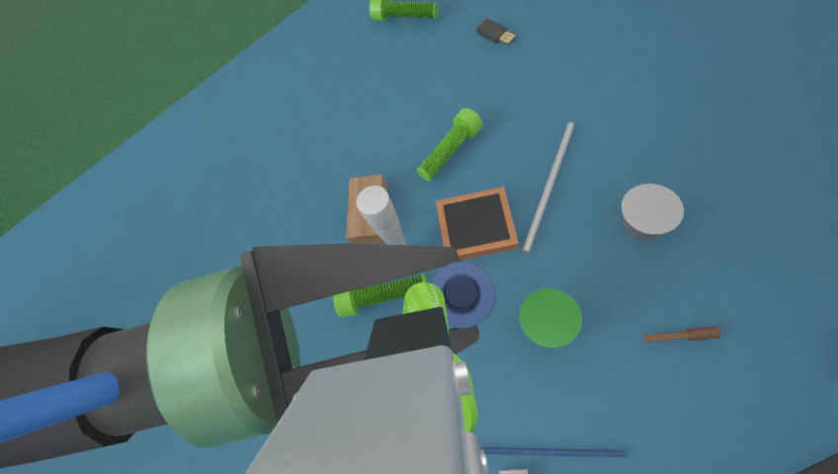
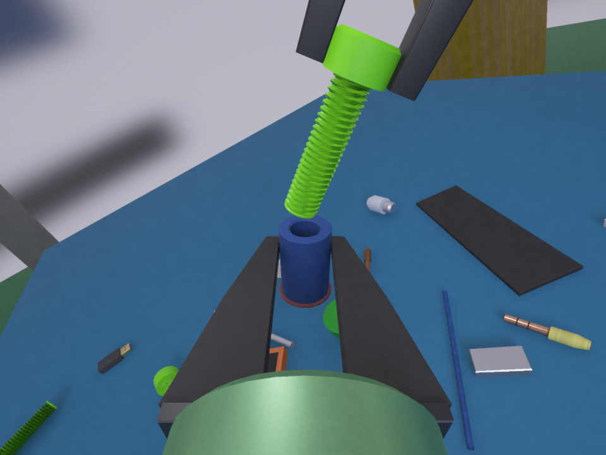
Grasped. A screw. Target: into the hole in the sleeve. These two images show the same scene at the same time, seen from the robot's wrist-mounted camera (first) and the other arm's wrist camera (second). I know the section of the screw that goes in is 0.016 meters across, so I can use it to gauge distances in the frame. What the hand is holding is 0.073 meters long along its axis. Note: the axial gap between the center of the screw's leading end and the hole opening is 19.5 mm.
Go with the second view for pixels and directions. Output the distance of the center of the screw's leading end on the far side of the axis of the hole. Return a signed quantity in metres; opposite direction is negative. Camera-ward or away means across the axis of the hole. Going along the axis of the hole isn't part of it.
-0.0145
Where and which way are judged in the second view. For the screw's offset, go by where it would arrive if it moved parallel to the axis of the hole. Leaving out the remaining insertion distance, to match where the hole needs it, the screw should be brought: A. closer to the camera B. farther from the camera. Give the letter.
B
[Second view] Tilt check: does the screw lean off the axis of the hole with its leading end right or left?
Left
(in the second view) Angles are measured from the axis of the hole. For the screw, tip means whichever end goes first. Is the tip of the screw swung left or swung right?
It's swung left.
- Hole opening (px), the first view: [461, 294]
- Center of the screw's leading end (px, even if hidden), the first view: [424, 300]
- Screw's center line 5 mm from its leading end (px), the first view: [424, 305]
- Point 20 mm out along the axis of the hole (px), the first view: [462, 297]
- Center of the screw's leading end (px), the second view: [300, 209]
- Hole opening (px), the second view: [305, 227]
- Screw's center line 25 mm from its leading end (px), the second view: [319, 161]
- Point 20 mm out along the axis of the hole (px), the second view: [305, 193]
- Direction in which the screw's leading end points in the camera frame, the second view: [-0.34, 0.79, 0.51]
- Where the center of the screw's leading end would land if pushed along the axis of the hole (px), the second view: [300, 243]
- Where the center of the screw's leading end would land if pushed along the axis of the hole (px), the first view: [427, 298]
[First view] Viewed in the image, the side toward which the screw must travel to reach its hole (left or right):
Right
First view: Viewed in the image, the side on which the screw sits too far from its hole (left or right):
Left
